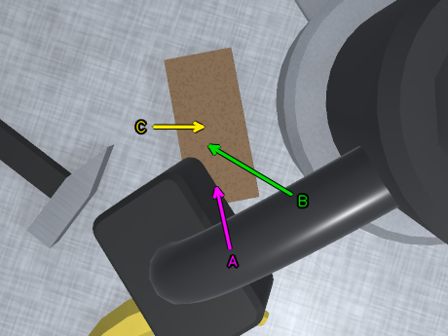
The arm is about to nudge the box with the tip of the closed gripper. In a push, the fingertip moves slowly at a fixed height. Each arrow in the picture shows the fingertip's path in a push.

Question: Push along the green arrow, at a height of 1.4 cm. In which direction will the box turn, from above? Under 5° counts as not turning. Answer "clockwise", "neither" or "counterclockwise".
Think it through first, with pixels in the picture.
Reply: The push goes from (291, 194) to (210, 146).
In the picture, it goes mostly left.
The center of mass is at (212, 127).
The push's line passes below the center of mass.
Pushing left, below the center of mass, turns it clockwise.
Answer: clockwise
